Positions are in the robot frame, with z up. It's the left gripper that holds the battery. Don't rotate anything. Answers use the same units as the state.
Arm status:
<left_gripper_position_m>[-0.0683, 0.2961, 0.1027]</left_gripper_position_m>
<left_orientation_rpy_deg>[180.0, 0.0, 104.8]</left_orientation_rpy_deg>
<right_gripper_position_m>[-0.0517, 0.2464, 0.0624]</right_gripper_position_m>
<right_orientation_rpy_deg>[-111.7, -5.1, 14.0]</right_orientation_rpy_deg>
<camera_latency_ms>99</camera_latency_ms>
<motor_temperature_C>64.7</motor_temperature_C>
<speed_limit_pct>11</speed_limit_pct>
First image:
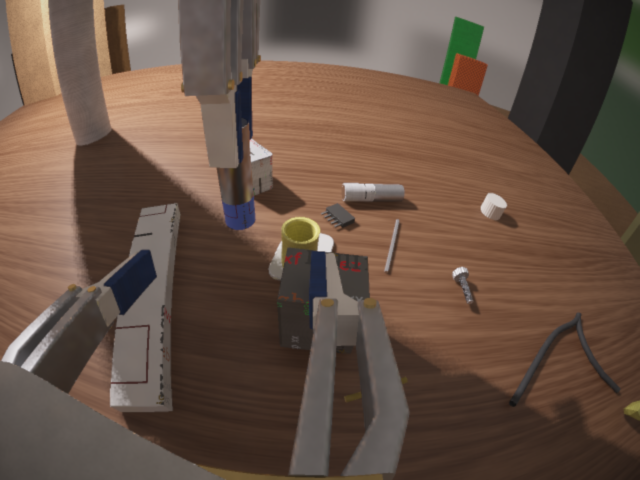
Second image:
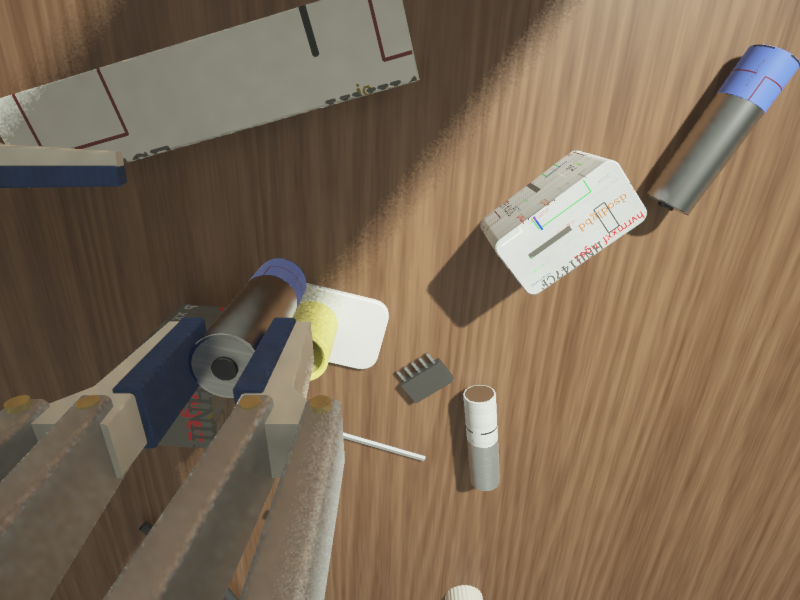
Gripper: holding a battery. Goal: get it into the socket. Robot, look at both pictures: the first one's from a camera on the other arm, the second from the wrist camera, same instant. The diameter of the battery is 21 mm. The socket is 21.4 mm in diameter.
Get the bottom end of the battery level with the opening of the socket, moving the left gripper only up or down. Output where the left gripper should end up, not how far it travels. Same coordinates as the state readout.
[-0.0683, 0.2961, 0.0944]
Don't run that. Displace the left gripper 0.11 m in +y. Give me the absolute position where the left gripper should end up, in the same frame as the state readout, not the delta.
[-0.0683, 0.4061, 0.1027]
